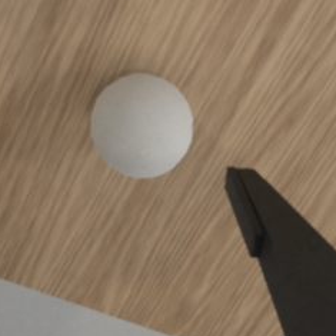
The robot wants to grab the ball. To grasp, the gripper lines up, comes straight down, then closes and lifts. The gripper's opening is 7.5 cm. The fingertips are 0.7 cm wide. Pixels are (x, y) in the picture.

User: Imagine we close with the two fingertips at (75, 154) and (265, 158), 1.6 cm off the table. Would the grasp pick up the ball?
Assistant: No.
